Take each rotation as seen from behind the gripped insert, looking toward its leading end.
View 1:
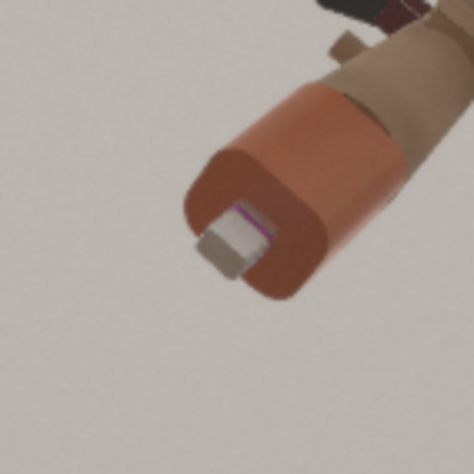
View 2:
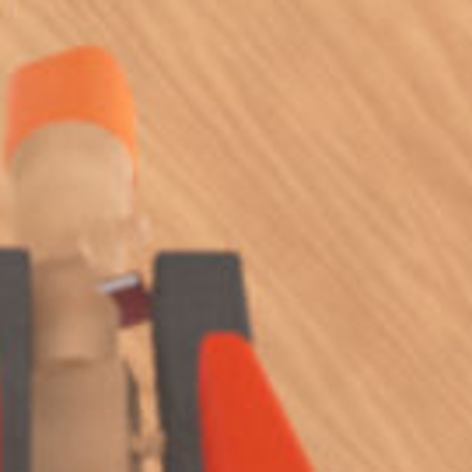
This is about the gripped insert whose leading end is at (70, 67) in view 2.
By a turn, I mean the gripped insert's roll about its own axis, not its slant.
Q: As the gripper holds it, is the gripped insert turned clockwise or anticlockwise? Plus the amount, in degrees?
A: anticlockwise, 24°
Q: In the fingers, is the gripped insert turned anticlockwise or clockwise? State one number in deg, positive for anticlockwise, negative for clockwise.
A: +24
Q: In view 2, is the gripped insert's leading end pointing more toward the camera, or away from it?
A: away
